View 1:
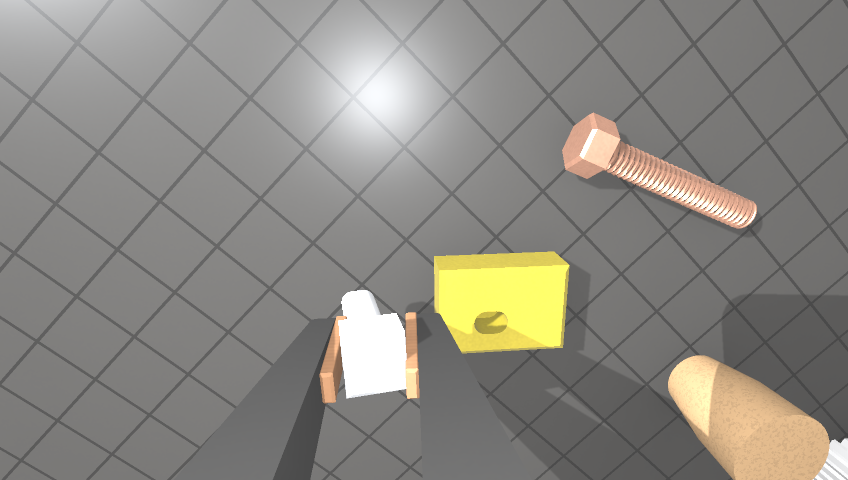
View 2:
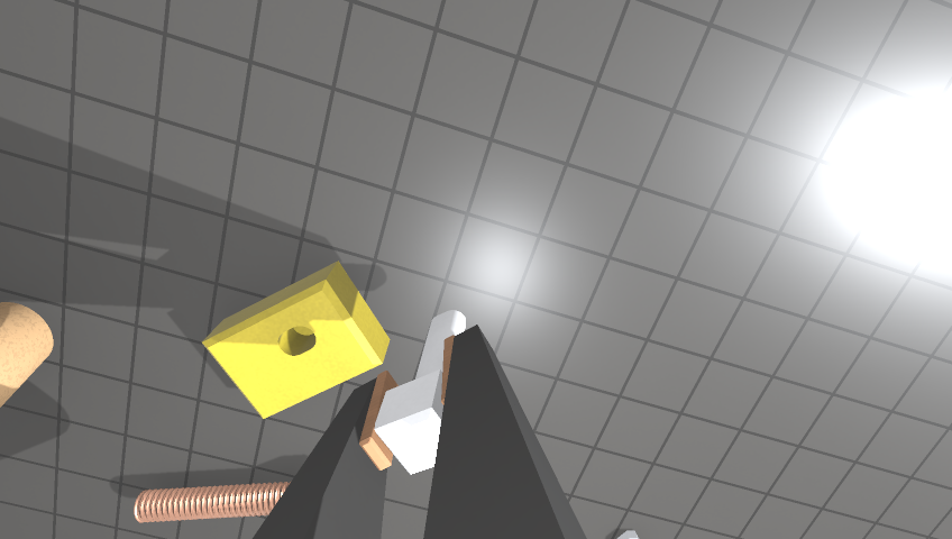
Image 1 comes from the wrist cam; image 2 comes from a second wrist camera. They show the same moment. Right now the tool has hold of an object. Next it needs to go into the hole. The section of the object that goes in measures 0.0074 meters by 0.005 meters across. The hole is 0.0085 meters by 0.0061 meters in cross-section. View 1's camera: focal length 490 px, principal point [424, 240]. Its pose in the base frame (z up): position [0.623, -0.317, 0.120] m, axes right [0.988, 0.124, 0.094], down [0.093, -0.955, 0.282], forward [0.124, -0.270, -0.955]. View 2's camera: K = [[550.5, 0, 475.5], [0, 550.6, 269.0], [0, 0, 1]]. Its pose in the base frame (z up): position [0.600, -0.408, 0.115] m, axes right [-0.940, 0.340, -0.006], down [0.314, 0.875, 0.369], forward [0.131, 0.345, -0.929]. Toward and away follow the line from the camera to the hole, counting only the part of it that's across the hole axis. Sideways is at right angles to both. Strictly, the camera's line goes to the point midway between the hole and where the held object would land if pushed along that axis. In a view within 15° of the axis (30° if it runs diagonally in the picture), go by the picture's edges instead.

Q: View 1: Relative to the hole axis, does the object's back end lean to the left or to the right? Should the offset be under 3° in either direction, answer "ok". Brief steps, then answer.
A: Tip at [358, 301]
30 mm back along its center line: [374, 359]
If it were straight, that would be at [351, 372]
The difference has a component of 24.8 px to the right
At about 5.98 px/mm, that's 24.8 / 5.98 = 4.1 mm
Its back end leans asin(4.1 / 30) = 8° that way, so its tip points to the left
So: Right

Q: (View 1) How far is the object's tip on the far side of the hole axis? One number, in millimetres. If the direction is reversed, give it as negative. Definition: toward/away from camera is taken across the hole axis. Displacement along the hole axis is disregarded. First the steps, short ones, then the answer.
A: View 1: tip at [358, 301], hole at [491, 322]
View 2: tip at [448, 322], hole at [297, 341]
Let g be the gap along the axis, d the offset away from view 1's camera, and s the offset to the right in view 1
s ≈ -29.3 mm
In view 1 it looks -17.3 mm out along the axis: 0.49 g + 0.85 d + 0.21 s = -17.3
In view 2 it looks -17.3 mm out along the axis: 0.56 g - 0.24 d + 0.8 s = -17.3
Solving: g = 4.3 mm, d = -15.6 mm
So: -15.6

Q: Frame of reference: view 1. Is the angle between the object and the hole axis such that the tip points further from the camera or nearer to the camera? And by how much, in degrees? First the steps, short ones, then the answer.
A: Tip at [358, 301]
30 mm back along its center line: [374, 359]
If it were straight, that would be at [351, 372]
The difference has a component of 6.4 px nearer to the camera
At about 5.3 px/mm, that's 6.4 / 5.3 = 1.2 mm
Its back end leans asin(1.2 / 30) = 2° that way, so its tip points further from the camera
So: Further, 2°

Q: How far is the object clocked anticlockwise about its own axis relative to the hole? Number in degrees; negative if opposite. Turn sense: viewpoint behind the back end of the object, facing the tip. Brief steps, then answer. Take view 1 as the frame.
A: Across its tip, its midline runs from [341, 303] to [374, 299]
Matched to the hole, that would run from [341, 302] to [374, 299]
So it's rolled about 2° anticlockwise
So: 2

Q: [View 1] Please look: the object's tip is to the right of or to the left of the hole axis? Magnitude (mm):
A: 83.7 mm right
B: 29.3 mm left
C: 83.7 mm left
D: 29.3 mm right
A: B

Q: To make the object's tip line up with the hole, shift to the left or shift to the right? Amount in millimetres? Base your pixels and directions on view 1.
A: Right, 29.3 mm

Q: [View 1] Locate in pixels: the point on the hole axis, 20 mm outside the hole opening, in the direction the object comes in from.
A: [512, 365]

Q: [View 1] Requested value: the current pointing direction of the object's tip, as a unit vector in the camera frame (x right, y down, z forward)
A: [-0.22, -0.21, 0.95]

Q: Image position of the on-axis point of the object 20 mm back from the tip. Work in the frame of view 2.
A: [432, 389]

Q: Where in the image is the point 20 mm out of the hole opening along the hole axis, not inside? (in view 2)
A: [262, 395]

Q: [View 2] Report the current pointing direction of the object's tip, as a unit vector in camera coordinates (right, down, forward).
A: [0.09, -0.48, 0.88]

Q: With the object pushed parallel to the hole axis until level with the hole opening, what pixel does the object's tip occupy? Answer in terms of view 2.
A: [449, 313]

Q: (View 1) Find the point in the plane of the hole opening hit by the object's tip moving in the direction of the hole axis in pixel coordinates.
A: [358, 293]

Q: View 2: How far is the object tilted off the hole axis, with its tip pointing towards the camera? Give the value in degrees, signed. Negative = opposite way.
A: 8
